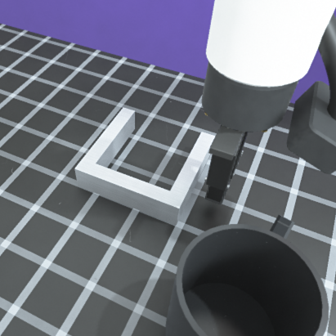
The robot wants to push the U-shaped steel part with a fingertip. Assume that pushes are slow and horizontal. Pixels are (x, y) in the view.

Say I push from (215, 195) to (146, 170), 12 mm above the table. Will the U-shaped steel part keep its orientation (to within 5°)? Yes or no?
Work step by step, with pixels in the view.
In the view, it goes mostly left.
The center of mass is at (142, 168).
The push's line passes through the center of mass.
Pushing left, through the center of mass, slides it with almost no turn.
Answer: Yes
